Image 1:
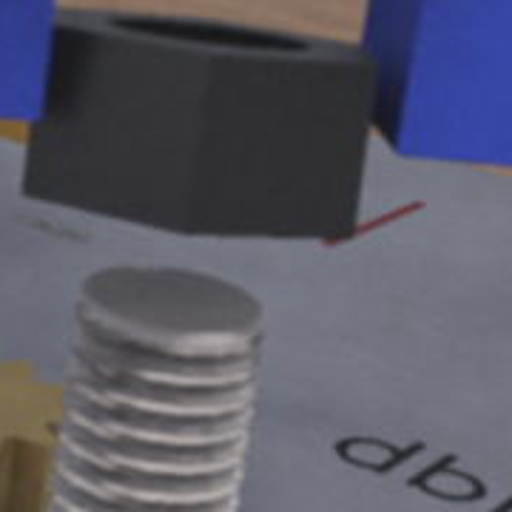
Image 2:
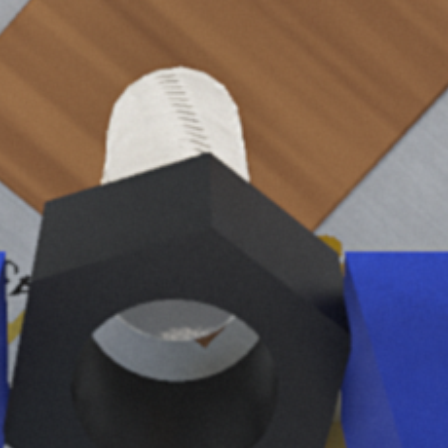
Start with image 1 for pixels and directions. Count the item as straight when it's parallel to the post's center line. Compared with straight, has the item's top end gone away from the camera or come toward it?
Away
